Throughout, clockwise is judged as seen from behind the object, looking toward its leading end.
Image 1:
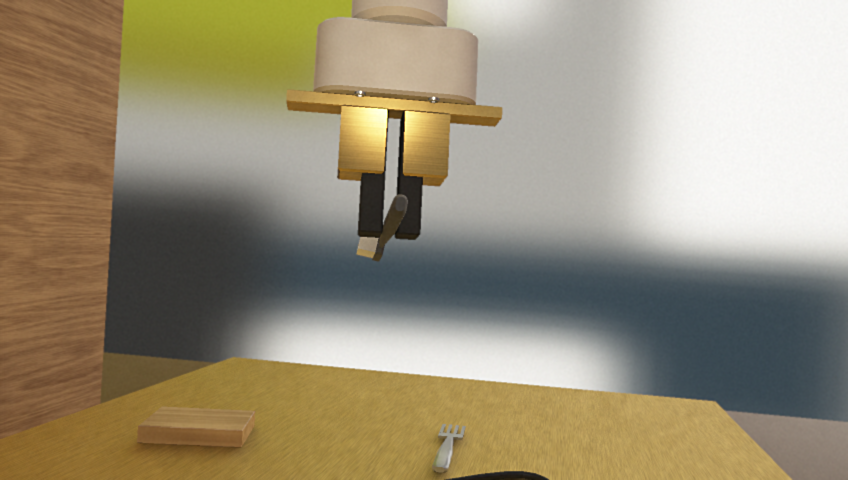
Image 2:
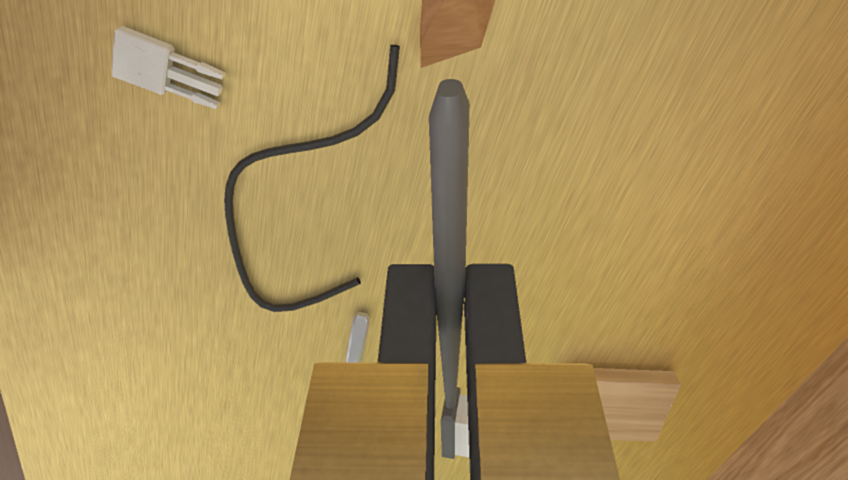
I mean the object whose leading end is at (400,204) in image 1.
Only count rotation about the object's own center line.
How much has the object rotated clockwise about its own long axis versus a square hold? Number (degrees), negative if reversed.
-10
